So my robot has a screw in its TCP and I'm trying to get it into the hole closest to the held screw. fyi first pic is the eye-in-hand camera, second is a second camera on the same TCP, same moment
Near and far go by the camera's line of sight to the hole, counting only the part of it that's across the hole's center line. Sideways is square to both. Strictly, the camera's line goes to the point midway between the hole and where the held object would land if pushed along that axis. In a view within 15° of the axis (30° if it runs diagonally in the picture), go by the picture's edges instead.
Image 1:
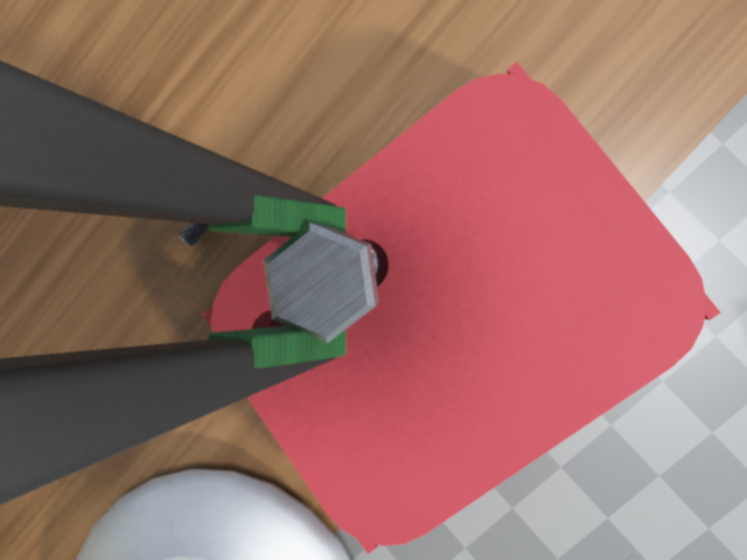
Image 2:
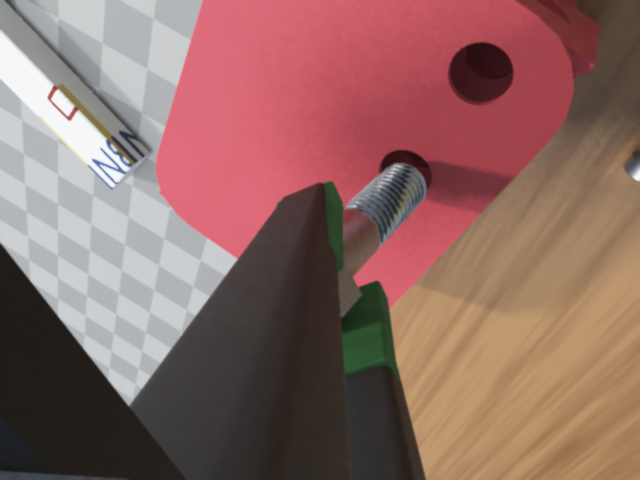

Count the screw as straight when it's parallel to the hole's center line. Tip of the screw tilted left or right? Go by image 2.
Right

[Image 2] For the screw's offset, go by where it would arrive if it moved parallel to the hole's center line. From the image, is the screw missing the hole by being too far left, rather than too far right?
No

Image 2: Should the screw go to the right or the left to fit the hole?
It should go to the left.
